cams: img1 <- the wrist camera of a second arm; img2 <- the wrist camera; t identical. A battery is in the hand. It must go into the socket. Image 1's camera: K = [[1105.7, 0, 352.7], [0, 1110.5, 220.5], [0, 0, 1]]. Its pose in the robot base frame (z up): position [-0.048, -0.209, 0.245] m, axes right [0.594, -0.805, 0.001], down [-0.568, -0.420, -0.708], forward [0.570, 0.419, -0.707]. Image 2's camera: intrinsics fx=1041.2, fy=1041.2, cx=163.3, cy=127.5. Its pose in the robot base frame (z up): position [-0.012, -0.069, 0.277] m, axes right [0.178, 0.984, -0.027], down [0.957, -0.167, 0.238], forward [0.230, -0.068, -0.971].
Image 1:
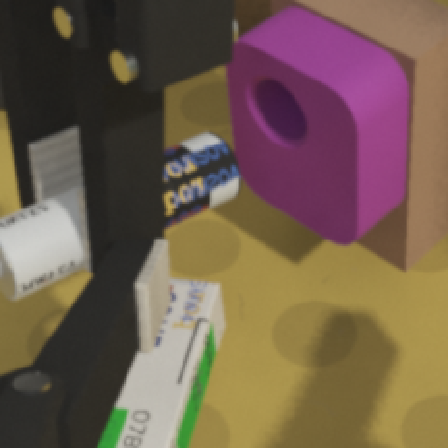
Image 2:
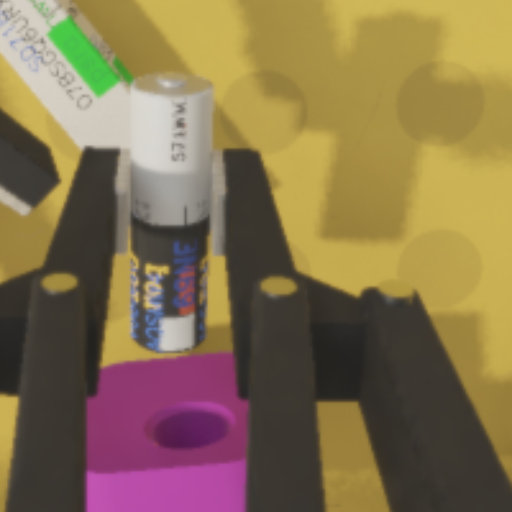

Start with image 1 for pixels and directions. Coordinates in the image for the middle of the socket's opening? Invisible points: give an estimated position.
(276, 112)

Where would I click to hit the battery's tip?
(220, 164)

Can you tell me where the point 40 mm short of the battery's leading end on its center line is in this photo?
(46, 242)

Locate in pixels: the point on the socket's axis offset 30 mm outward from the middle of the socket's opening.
(173, 186)

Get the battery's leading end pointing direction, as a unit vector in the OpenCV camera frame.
[0.73, -0.38, 0.56]

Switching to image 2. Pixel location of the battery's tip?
(168, 334)

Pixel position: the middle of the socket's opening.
(189, 424)

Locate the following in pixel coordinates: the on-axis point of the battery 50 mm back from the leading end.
(172, 83)

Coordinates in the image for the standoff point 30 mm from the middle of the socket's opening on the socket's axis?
(171, 279)

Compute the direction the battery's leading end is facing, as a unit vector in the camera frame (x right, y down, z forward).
[-0.01, 0.93, 0.36]

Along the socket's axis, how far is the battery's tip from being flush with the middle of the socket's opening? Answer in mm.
18.8 mm

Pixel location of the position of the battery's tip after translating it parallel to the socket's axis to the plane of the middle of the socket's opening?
(179, 423)

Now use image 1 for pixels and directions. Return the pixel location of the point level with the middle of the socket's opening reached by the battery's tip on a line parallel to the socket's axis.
(283, 118)

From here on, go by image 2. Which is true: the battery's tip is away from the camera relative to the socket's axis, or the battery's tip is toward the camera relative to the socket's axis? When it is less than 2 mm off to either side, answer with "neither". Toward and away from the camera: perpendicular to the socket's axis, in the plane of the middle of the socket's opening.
neither

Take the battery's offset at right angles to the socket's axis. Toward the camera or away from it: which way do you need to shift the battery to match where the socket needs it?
Toward

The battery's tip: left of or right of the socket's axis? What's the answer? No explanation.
Left

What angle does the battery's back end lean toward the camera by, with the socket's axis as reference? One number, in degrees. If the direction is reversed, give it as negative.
8

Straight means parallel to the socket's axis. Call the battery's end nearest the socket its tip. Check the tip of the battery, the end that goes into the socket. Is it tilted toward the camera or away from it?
Away from it

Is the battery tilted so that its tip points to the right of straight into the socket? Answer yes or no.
no

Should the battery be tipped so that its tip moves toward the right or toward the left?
Its tip should move toward the right.
